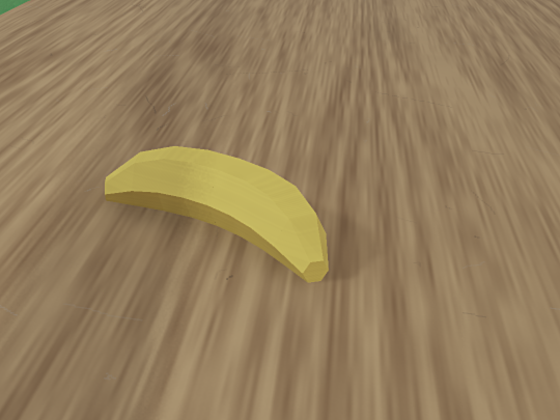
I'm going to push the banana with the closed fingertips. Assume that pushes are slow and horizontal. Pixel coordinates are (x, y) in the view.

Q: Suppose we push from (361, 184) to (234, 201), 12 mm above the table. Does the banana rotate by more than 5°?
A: Yes.
